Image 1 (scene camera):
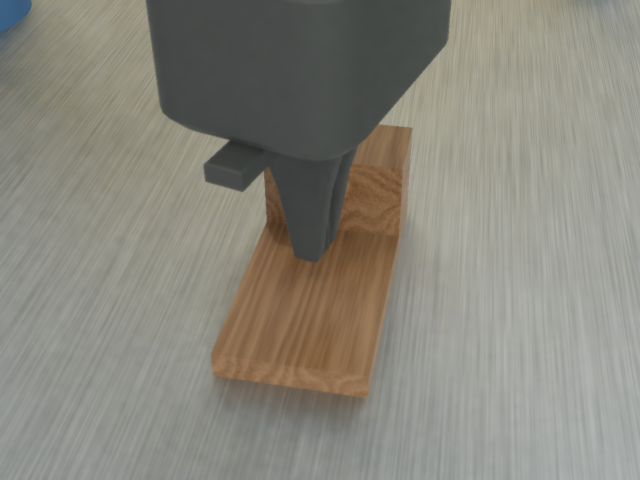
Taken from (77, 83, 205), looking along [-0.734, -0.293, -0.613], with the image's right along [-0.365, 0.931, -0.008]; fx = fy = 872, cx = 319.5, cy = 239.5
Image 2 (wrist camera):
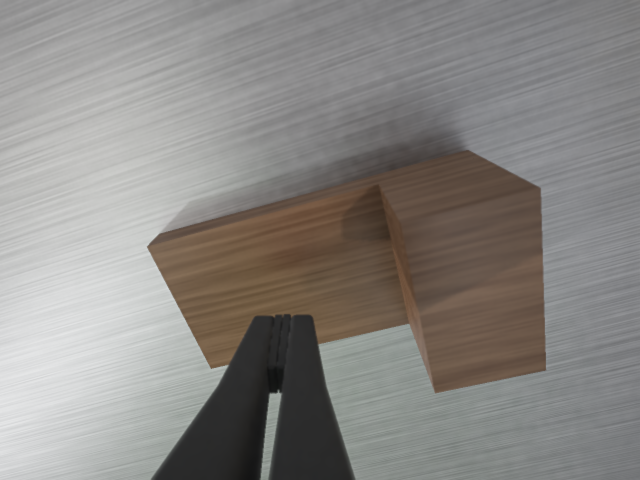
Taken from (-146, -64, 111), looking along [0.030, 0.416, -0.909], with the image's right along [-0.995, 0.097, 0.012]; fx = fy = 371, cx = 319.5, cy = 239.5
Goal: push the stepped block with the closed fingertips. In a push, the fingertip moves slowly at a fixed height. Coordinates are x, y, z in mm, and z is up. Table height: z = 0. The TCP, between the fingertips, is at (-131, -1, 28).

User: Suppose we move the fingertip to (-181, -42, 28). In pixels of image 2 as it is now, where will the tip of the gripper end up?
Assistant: (482, 159)

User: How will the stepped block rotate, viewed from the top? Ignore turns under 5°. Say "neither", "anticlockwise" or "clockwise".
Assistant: clockwise
